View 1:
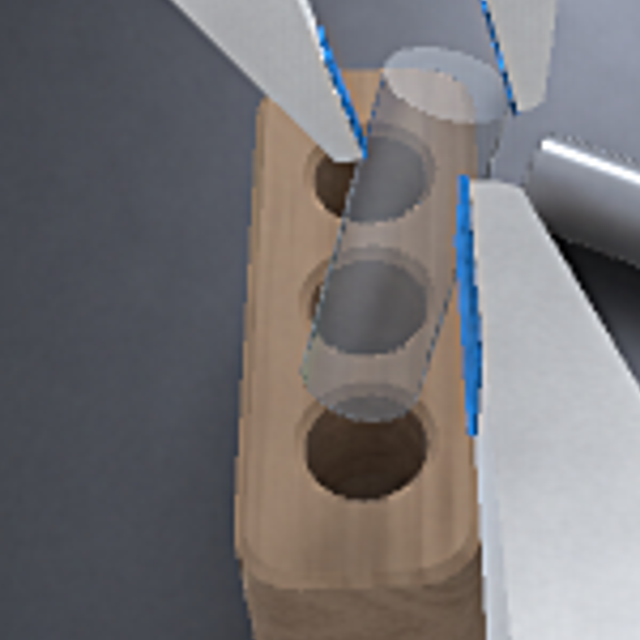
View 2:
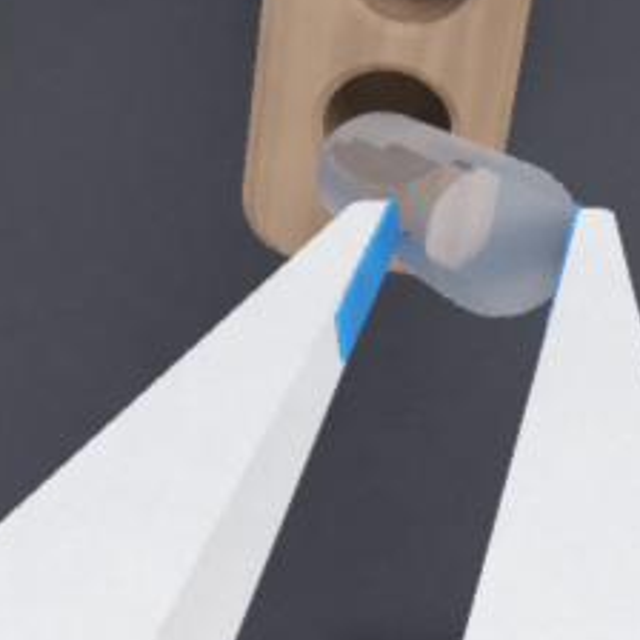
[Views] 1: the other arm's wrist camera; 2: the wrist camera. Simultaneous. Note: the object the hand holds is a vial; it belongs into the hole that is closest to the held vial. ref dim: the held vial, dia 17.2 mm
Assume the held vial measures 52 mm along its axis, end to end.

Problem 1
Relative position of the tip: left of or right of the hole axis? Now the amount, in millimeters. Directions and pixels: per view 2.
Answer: right, 0.1 mm

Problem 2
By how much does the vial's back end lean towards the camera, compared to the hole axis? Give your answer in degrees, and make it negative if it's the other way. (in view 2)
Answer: 17.3

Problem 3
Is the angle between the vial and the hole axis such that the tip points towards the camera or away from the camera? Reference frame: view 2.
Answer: away

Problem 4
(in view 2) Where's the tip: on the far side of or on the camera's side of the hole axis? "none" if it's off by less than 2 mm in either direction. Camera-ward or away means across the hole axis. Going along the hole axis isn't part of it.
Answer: none

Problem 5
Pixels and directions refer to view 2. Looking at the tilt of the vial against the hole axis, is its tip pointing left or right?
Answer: left

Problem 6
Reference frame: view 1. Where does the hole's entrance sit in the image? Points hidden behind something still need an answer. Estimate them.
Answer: (365, 441)

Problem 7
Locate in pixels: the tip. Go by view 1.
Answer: (359, 384)

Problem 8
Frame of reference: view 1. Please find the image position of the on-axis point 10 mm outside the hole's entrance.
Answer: (361, 403)

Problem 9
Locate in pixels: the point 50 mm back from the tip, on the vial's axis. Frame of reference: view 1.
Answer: (445, 94)

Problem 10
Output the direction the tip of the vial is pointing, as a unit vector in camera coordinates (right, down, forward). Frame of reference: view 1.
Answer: [-0.26, 0.79, 0.55]

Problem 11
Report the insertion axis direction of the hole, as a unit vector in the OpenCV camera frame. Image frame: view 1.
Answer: [0.02, 0.62, 0.78]

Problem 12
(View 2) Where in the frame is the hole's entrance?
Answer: (387, 132)

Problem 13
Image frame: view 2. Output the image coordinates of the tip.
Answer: (380, 173)

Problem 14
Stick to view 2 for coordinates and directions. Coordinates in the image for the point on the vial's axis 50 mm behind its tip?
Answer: (500, 236)

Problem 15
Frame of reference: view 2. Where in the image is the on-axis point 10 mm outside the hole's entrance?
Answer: (382, 157)

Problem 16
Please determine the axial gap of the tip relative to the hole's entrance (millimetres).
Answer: 15.3 mm

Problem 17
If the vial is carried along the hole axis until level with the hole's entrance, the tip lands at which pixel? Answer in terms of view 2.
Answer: (387, 134)

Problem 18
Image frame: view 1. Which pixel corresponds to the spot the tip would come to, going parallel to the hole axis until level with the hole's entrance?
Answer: (366, 443)
